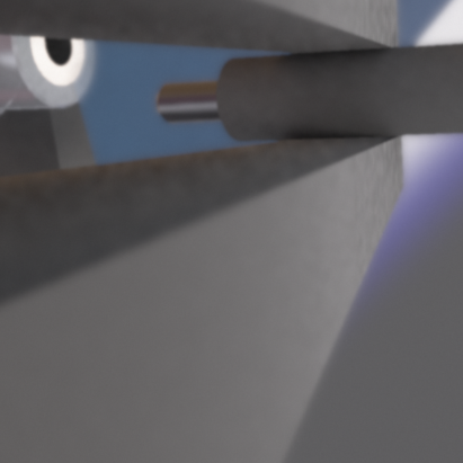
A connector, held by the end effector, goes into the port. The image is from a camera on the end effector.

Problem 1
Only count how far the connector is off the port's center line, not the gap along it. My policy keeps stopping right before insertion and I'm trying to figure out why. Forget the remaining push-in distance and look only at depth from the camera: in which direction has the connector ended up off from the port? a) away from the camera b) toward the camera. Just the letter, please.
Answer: a
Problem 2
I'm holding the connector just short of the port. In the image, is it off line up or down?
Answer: down
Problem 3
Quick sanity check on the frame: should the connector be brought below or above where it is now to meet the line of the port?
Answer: Above
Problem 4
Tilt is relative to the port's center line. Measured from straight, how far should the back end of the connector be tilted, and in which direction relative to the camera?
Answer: 4°, away from the camera
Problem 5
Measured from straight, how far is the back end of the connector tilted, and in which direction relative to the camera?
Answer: 4°, toward the camera
